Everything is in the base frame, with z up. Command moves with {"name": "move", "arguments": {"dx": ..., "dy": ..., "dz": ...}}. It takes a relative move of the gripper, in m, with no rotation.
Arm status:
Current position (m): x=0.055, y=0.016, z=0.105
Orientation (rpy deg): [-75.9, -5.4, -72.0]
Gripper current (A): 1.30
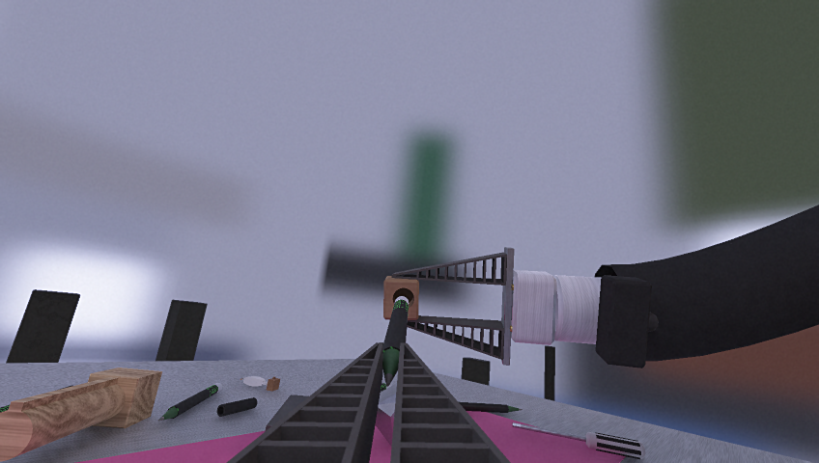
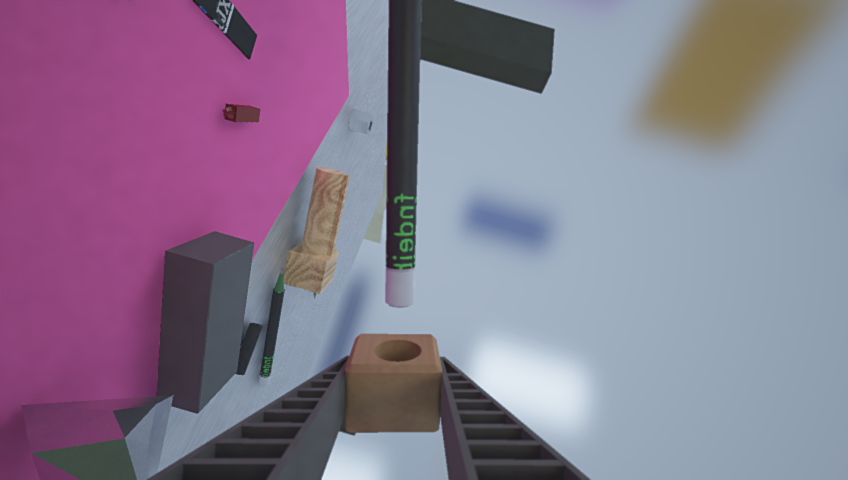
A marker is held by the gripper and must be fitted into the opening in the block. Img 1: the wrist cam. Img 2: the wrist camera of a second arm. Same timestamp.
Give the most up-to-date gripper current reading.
1.30 A
